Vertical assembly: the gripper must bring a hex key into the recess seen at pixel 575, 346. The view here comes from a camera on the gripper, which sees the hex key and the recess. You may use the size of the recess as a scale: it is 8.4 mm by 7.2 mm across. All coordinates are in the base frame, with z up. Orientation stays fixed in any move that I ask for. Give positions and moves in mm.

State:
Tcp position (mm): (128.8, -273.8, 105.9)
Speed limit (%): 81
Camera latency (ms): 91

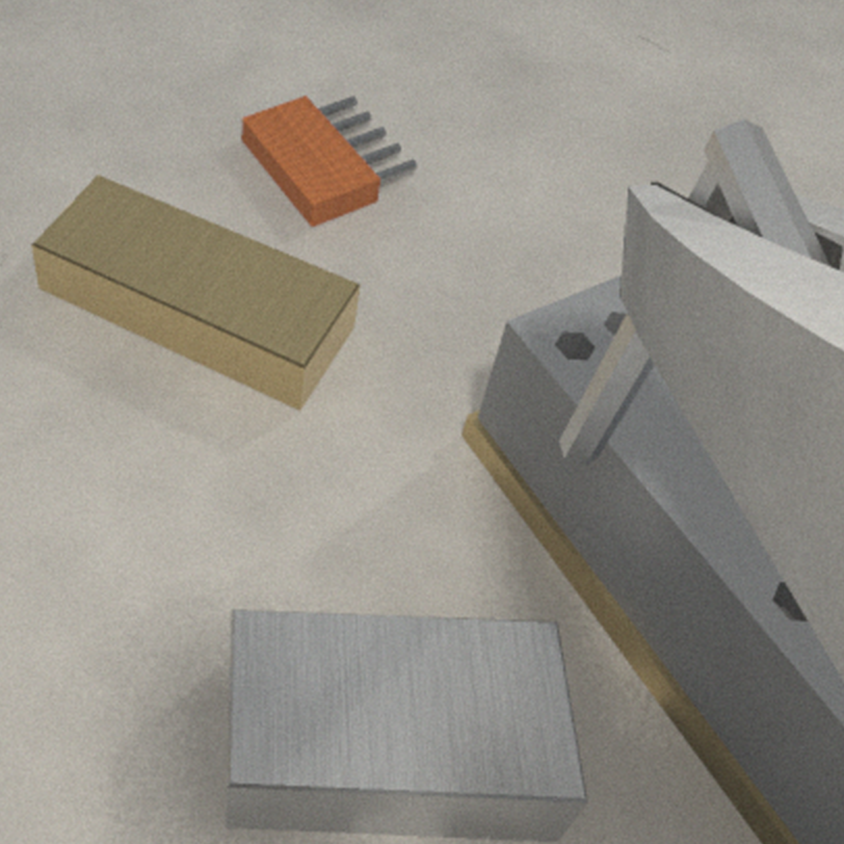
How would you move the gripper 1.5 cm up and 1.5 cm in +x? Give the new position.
(143.8, -273.8, 120.9)
